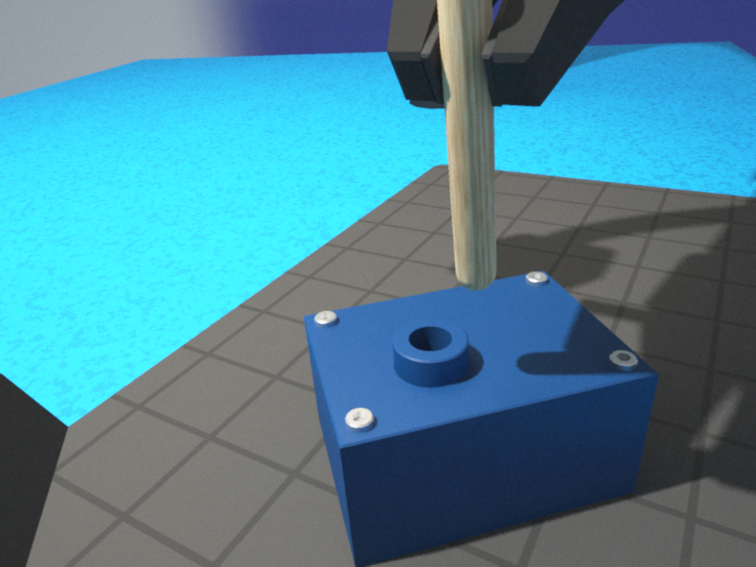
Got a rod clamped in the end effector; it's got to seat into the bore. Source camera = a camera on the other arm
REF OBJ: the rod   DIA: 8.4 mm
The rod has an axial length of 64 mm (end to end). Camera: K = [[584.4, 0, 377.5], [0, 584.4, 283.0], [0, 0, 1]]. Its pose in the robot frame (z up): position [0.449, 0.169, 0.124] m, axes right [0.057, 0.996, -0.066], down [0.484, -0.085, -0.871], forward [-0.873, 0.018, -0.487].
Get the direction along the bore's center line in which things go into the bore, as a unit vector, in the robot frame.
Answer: [0.00, 0.00, -1.00]
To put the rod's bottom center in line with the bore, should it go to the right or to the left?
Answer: Left
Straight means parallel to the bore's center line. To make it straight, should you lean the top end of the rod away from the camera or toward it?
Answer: away
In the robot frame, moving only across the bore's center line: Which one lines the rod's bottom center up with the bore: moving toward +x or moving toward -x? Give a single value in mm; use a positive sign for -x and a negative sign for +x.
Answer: 5.3
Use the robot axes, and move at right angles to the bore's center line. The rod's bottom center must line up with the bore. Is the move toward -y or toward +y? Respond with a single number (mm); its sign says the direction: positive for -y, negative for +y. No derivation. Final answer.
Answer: 9.5
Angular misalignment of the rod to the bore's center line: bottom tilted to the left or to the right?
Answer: Right
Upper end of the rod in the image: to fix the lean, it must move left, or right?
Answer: right
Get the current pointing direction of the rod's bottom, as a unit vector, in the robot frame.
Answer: [-0.14, 0.08, -0.99]
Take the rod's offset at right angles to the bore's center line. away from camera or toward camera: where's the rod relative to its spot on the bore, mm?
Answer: toward camera, 3.7 mm
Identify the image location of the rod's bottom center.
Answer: (476, 286)
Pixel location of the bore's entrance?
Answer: (430, 338)
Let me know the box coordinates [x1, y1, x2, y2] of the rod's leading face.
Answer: [467, 280, 485, 291]
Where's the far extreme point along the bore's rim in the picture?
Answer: (430, 326)
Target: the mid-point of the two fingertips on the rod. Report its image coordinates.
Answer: (461, 82)
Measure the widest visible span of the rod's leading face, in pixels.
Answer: 18 px
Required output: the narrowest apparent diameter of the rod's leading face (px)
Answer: 11 px
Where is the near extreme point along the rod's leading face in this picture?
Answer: (477, 291)
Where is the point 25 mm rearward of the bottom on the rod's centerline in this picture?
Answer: (472, 180)
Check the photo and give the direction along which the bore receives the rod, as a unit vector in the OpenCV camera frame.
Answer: [0.07, 0.87, 0.49]
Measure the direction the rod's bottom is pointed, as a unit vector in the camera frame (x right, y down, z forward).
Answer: [0.13, 0.79, 0.60]
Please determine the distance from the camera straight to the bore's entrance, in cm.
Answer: 13.7 cm
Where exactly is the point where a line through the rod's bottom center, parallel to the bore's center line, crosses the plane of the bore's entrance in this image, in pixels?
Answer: (475, 348)
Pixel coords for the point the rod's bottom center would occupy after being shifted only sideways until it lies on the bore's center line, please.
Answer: (428, 277)
